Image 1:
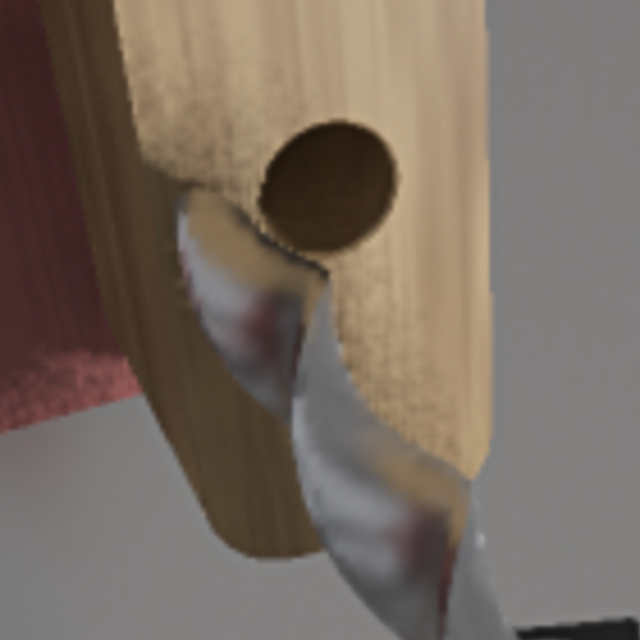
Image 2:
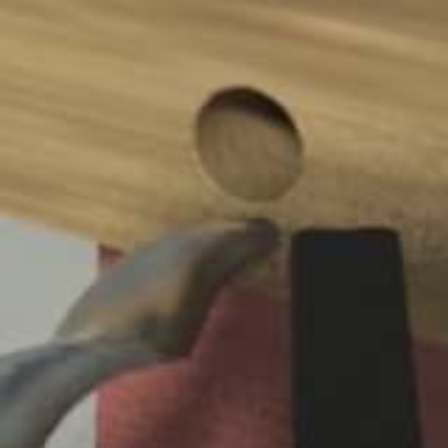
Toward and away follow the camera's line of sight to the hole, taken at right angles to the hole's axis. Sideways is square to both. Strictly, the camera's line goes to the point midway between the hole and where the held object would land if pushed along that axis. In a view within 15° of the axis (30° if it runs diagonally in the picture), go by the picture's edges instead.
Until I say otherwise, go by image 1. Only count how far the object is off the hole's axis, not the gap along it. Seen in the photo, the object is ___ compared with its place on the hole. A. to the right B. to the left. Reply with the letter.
B
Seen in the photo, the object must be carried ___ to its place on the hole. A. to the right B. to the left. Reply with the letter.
A
